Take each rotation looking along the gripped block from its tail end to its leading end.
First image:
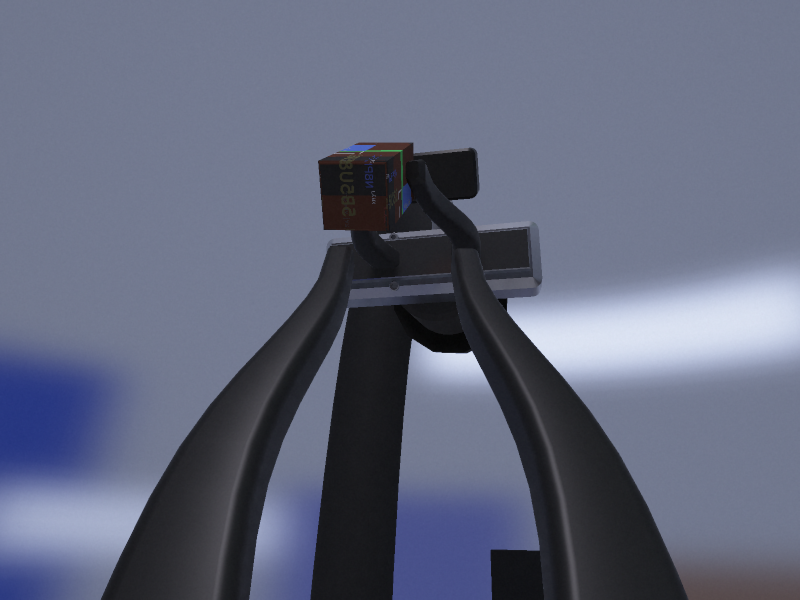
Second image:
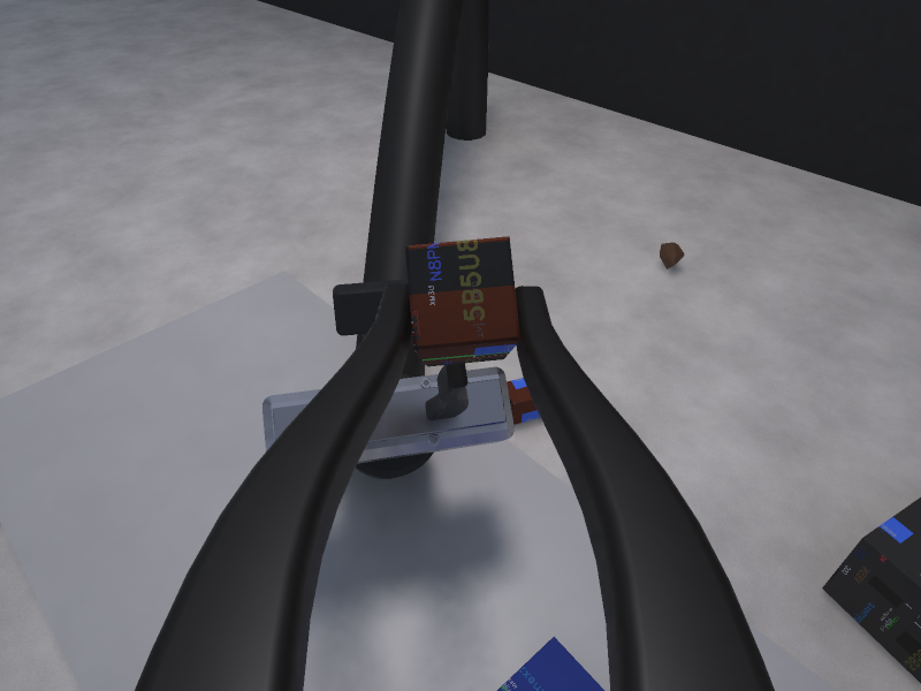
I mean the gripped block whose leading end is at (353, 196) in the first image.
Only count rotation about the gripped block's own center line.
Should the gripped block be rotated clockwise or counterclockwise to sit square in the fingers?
Clockwise
